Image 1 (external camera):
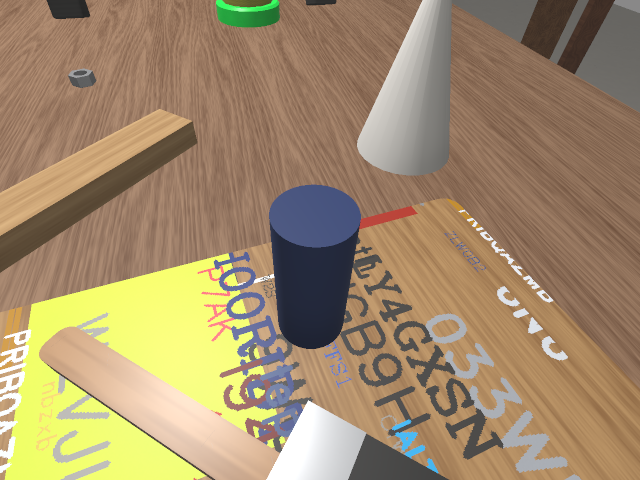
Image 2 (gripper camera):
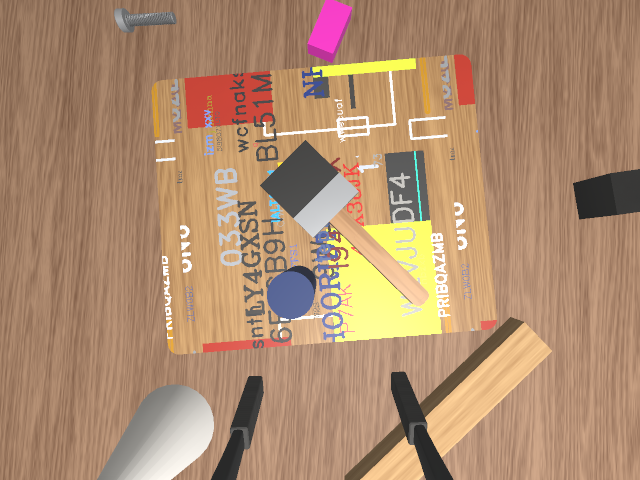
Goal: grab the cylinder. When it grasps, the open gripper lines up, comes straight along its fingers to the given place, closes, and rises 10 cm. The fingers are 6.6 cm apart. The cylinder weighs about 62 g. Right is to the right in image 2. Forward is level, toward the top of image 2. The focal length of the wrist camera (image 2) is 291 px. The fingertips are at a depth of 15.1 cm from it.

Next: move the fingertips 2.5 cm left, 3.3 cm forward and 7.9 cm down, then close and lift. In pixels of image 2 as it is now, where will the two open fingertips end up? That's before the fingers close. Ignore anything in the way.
(252, 295) and (335, 293)

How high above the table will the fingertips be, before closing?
5.4 cm

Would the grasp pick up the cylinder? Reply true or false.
true

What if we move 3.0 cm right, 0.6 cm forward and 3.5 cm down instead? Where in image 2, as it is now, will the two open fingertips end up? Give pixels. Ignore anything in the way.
(321, 350) and (424, 347)

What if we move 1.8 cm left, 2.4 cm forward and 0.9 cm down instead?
(235, 332) and (354, 329)

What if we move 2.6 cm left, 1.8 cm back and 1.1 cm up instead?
(203, 434) and (341, 430)

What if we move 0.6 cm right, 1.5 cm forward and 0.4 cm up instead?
(273, 358) and (404, 354)

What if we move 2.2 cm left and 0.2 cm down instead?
(222, 382) and (348, 378)

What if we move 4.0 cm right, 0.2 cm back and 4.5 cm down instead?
(335, 356) and (434, 353)

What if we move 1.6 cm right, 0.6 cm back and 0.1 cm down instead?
(293, 395) and (420, 391)

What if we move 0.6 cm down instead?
(265, 379) and (388, 375)
